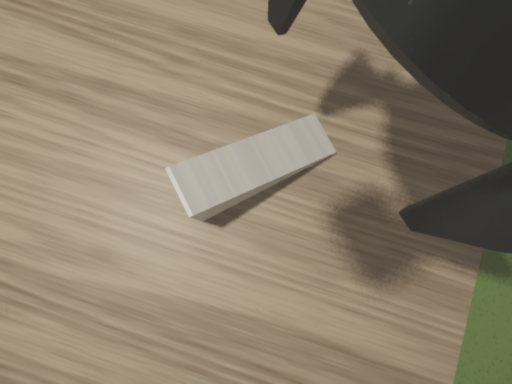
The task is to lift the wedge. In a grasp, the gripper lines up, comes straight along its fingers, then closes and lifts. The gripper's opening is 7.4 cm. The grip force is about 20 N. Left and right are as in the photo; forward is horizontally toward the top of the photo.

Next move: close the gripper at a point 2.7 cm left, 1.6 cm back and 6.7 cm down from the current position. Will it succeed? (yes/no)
yes
